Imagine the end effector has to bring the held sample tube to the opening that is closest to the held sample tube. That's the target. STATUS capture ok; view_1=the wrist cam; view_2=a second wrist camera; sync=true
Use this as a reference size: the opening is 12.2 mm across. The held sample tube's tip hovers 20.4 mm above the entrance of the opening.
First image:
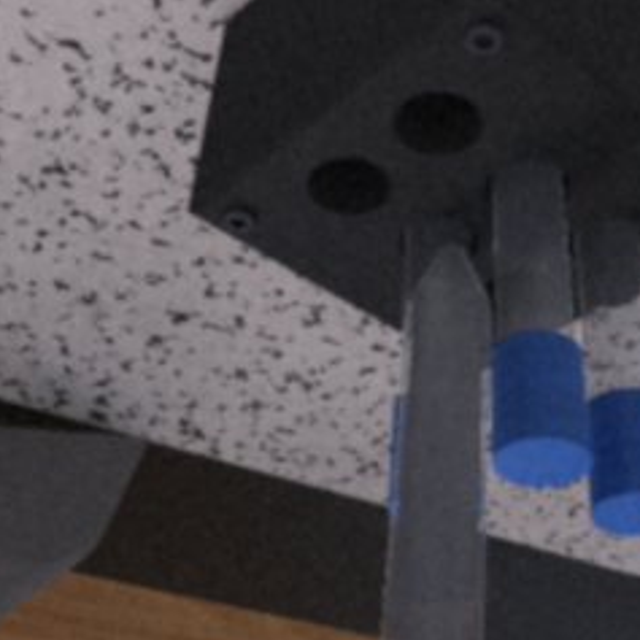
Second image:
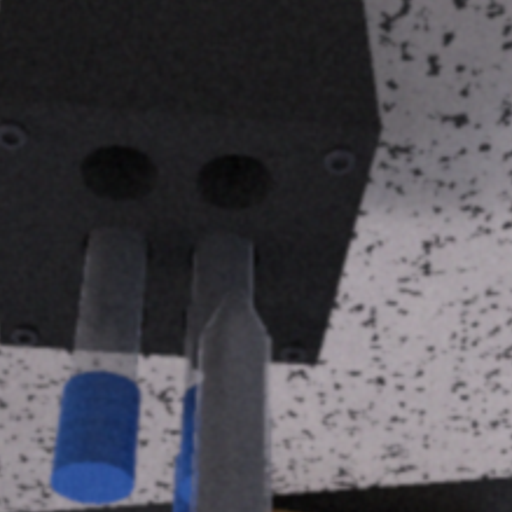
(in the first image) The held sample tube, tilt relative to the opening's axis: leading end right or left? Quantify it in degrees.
Right, 2 deg
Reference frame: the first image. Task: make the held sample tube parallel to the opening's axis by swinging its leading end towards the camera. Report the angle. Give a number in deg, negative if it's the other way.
0
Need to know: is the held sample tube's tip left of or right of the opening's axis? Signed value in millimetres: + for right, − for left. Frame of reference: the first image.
2.0
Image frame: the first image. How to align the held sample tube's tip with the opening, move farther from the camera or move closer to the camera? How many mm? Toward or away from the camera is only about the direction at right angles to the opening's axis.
Closer, 1.2 mm
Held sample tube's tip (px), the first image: (452, 249)
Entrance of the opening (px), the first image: (437, 124)
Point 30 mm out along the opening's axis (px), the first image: (434, 306)
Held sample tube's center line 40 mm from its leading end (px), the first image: (436, 558)
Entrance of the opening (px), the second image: (234, 182)
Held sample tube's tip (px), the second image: (236, 294)
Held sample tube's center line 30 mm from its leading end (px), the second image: (231, 478)
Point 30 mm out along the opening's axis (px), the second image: (233, 338)
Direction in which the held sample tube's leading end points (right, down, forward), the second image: [0.03, -0.70, 0.71]
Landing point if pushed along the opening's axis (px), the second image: (236, 193)
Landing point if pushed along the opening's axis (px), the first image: (452, 130)
